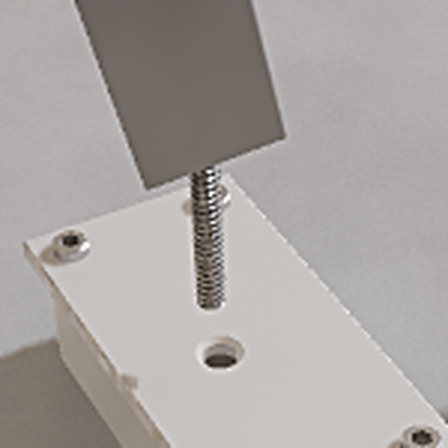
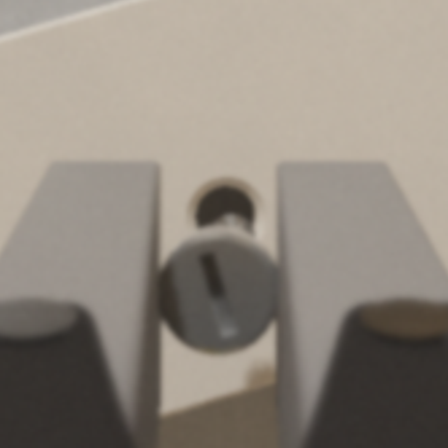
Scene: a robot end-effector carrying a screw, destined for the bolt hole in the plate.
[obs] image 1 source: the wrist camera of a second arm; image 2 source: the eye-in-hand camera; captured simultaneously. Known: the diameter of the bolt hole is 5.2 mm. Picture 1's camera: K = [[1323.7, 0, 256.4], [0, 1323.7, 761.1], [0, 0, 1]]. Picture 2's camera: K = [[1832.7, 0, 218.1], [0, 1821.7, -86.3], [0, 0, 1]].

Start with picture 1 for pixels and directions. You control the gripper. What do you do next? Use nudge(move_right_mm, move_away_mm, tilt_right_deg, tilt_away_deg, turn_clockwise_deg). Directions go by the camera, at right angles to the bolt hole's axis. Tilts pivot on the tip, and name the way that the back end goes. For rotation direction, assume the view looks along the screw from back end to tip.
nudge(0.9, 0.2, 1, -5, 0)
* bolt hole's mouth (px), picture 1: [219, 352]
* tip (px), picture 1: [211, 302]
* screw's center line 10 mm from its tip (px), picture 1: [207, 233]
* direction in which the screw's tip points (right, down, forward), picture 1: [0.02, 0.59, 0.80]
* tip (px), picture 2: [232, 239]
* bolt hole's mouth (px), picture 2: [226, 217]
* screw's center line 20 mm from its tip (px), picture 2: [224, 269]
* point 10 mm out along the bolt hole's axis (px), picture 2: [232, 229]
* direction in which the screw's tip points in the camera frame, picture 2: [0.03, 0.07, 1.00]
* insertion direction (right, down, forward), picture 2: [-0.05, 0.07, 1.00]
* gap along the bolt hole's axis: 8.4 mm
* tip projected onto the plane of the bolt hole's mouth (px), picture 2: [226, 228]
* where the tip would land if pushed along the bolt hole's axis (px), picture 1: [213, 353]
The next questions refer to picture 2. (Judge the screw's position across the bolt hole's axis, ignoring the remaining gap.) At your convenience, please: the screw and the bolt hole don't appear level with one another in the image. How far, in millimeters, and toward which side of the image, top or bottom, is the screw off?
Toward the bottom, 0.9 mm
